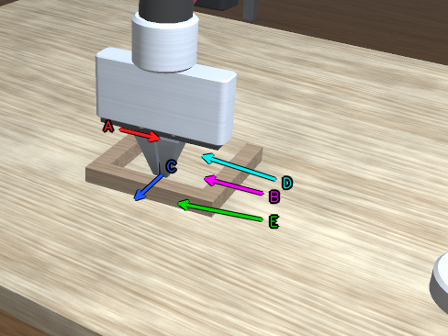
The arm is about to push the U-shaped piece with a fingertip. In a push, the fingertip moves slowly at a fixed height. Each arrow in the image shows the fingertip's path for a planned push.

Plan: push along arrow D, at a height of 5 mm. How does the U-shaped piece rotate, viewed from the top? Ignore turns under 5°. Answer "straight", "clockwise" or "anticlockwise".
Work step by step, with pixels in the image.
The push goes from (274, 179) to (203, 156).
In the image, it goes mostly left.
The center of mass is at (169, 170).
The push's line passes above the center of mass.
Pushing left, above the center of mass, turns it counterclockwise.
Answer: anticlockwise
